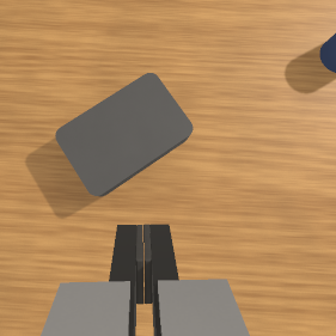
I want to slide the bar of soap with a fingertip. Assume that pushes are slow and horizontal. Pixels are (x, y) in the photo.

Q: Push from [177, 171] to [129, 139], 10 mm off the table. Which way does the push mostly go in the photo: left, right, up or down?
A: left

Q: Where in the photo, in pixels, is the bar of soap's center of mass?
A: [125, 135]

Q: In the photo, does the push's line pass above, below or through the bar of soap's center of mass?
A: Through it

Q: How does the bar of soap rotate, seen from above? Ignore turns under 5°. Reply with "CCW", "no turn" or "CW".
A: no turn
